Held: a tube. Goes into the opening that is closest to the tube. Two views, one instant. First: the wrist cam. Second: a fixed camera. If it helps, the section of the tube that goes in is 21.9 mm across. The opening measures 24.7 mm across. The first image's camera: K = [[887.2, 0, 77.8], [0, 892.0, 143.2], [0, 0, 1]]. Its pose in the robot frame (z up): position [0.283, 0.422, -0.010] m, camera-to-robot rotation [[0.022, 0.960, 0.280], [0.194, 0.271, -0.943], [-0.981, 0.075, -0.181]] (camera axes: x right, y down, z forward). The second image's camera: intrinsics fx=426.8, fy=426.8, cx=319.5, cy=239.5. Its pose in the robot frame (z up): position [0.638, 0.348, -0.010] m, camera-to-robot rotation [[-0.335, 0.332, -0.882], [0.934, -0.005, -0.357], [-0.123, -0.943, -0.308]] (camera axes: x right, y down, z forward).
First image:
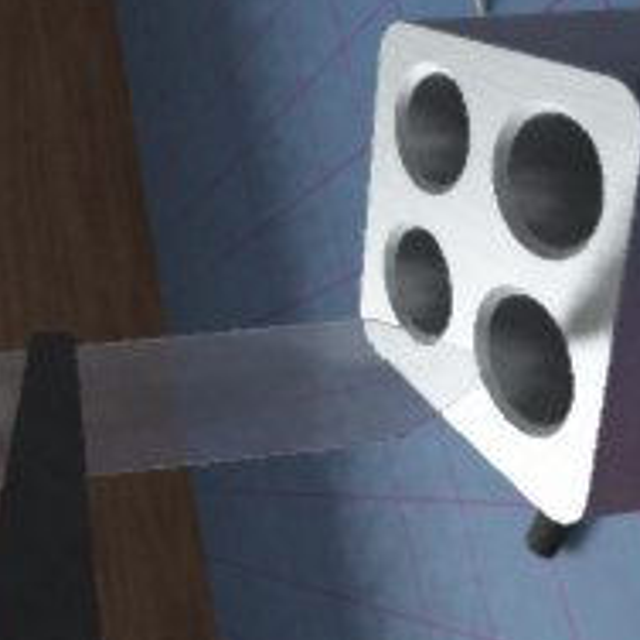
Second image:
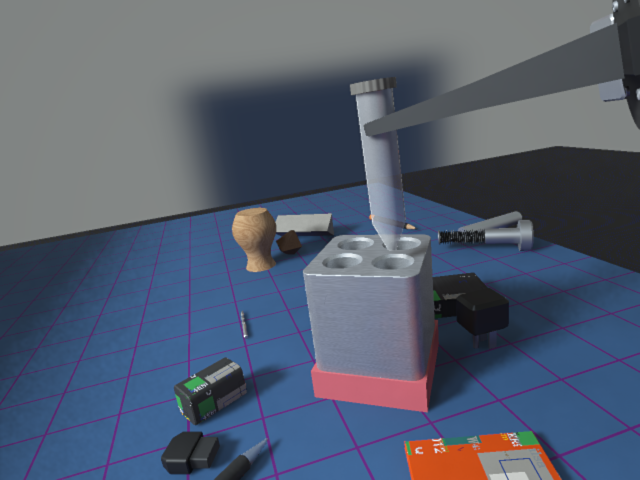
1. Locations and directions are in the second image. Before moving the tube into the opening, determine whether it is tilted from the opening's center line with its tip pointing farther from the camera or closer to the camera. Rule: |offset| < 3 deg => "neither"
neither
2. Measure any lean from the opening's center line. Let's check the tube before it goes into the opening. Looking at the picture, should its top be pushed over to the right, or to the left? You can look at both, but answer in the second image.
Right
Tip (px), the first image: (480, 368)
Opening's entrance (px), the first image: (519, 360)
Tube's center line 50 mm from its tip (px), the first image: (223, 395)
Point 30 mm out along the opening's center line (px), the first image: (374, 379)
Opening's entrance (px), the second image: (392, 261)
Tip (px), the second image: (392, 249)
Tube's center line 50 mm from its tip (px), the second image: (383, 175)
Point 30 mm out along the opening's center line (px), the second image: (389, 218)
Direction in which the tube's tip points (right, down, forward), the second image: [0.16, 0.94, 0.29]
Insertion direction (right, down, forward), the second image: [0.12, 0.94, 0.31]
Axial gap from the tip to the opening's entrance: 8.6 mm
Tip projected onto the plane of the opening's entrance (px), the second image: (393, 261)
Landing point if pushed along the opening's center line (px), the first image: (521, 362)
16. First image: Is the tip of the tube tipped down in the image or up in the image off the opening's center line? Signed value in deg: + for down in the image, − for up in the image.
1
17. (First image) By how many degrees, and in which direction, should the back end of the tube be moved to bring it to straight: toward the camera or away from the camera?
2°, toward the camera
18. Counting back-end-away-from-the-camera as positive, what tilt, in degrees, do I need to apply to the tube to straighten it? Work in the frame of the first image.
-2 degrees
